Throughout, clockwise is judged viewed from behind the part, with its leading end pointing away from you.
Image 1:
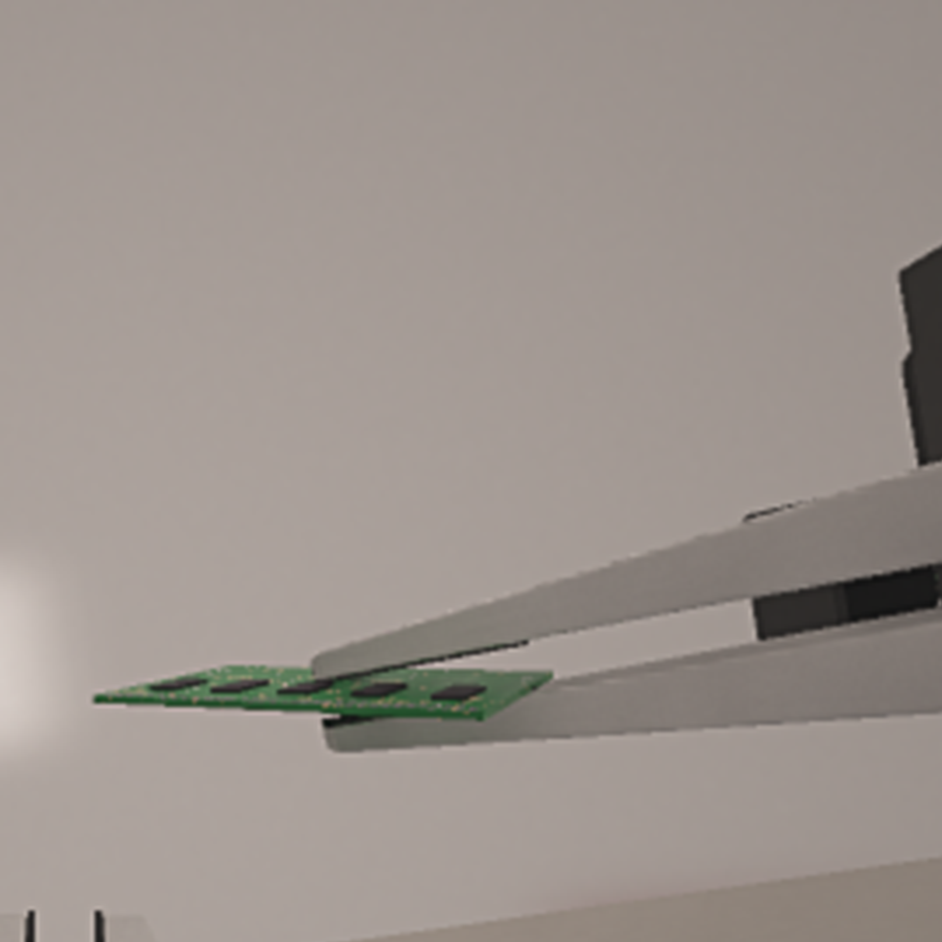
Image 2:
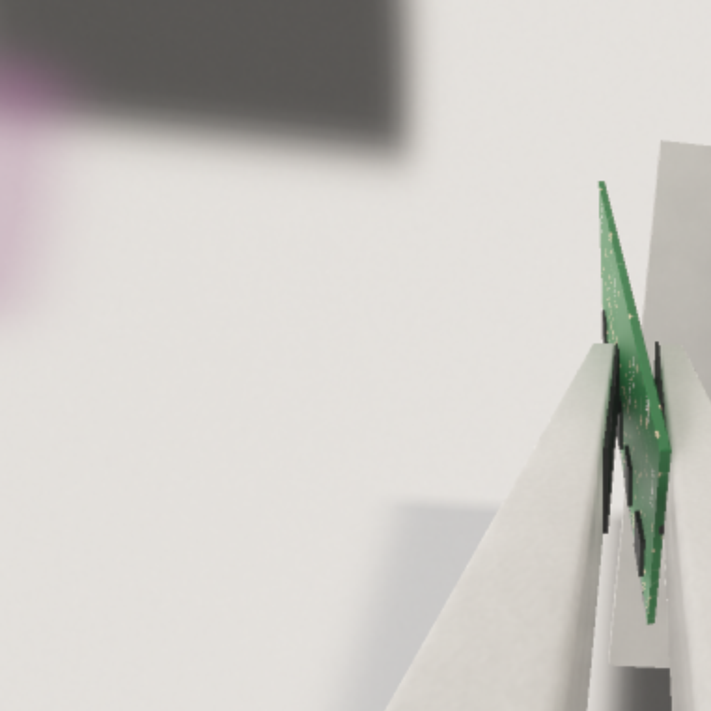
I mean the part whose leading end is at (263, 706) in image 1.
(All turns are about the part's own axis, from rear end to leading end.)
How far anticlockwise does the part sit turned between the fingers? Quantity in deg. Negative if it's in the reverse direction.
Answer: +11
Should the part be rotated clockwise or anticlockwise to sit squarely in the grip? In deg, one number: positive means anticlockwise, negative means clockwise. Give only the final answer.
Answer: -11
